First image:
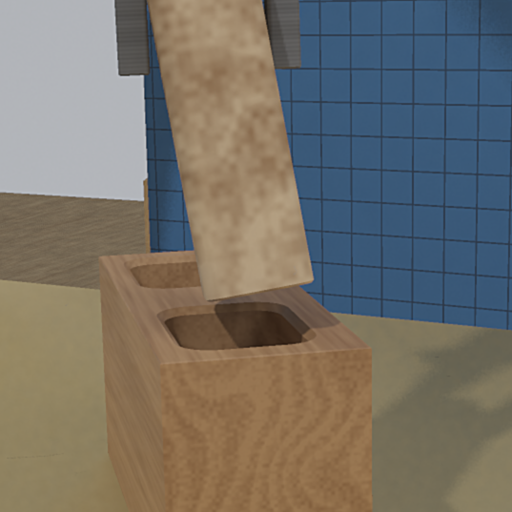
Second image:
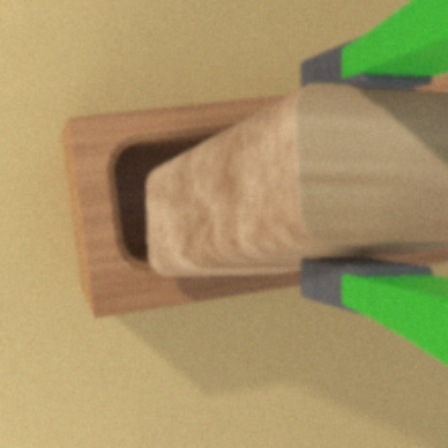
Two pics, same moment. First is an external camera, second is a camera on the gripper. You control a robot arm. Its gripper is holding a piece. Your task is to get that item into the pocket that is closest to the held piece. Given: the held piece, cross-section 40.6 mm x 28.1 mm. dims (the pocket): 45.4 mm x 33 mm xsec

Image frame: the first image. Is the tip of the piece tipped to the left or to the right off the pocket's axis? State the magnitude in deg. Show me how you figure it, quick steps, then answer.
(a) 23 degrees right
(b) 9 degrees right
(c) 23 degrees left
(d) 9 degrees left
Tip at [256, 289]
50 mm back along its center line: [221, 104]
If it were straight, that would be at [252, 101]
The difference has a component of 31.1 px to the left
At about 3.82 px/mm, that's 31.1 / 3.82 = 8.1 mm
Its tail end leans asin(8.1 / 50) = 9° that way, so its tip points to the right
So: b

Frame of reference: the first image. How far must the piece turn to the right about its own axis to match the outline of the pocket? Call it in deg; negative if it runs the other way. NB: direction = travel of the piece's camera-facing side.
7

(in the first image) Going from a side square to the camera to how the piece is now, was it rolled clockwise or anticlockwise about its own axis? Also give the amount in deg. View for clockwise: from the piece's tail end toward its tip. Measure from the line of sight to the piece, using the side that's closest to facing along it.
anticlockwise, 3 degrees

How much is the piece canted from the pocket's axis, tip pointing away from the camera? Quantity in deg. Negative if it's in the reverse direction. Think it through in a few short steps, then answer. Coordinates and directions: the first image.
If it were straight, the piece would be seen about 77° from end-on
It's seen about 87° from end-on
Its tail end leans 87 - 77 = 10° further from the camera, so its tip points nearer to the camera
So: -10

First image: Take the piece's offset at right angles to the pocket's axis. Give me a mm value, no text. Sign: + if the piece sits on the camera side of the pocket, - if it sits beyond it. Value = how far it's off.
-3.8

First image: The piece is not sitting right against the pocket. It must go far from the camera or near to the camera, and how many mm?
Near to the camera, by 3.8 mm.

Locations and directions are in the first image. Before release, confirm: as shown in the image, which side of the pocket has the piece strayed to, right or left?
Right

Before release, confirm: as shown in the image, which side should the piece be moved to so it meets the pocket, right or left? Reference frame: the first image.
Left

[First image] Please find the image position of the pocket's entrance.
[233, 324]

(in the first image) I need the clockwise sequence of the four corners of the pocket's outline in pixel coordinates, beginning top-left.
[160, 309], [275, 301], [315, 340], [186, 350]

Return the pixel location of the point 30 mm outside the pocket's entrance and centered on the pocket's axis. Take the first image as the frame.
[231, 213]

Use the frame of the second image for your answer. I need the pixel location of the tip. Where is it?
[221, 221]

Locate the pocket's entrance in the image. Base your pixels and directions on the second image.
[203, 196]

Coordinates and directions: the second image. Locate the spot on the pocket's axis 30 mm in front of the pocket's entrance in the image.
[225, 197]

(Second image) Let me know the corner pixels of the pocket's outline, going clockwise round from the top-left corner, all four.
[110, 144], [276, 125], [291, 244], [127, 268]

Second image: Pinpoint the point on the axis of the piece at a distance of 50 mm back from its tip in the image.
[308, 193]

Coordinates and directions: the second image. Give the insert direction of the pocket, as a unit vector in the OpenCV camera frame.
[-0.23, -0.01, 0.97]

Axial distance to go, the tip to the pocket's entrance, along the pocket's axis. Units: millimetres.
8.5 mm

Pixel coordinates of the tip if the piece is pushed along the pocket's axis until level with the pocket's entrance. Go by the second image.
[215, 220]

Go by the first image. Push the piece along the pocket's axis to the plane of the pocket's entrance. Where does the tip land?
[257, 320]

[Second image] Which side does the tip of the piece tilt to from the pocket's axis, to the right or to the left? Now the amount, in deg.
left, 10 degrees

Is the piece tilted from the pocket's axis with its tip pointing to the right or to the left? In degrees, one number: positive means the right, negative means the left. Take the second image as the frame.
-10
